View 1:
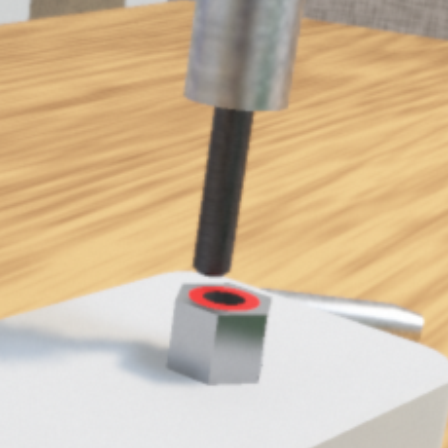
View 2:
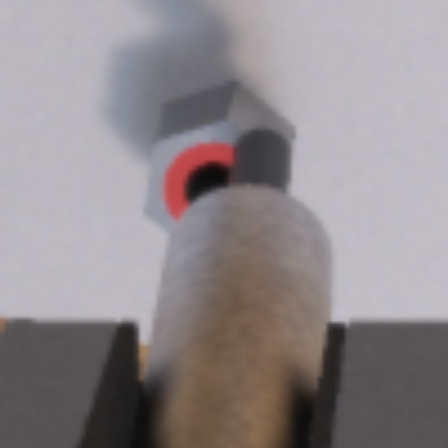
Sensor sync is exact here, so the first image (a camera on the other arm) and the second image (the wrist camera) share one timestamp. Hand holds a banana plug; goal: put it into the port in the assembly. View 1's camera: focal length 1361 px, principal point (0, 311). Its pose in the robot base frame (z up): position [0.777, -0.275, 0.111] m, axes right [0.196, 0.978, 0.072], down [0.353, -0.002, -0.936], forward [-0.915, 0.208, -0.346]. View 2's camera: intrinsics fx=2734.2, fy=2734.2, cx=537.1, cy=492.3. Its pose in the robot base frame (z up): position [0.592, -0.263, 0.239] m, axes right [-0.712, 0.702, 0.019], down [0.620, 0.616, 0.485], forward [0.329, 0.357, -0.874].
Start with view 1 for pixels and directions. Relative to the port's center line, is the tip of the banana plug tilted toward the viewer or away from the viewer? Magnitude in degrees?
toward, 1 deg

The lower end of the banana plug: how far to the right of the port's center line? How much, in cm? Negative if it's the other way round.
-0.2

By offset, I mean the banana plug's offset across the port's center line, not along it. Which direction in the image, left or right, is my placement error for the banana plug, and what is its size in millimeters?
Left, 2 mm

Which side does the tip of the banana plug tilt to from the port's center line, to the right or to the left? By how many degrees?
left, 1 deg

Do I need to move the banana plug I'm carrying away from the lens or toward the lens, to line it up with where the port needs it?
I need to move it toward the lens.
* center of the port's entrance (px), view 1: (224, 298)
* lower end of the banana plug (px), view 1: (210, 273)
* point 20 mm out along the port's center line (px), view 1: (251, 101)
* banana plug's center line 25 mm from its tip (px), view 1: (245, 29)
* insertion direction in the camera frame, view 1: [-0.07, 0.94, 0.35]
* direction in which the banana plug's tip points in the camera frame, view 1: [-0.09, 0.94, 0.33]
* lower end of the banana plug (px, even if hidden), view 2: (262, 152)
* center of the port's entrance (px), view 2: (215, 191)
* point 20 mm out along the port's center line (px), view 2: (188, 317)
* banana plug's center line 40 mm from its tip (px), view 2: (231, 429)
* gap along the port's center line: 0.1 cm
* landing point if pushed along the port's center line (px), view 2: (264, 146)
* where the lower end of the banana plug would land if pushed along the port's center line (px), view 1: (209, 282)
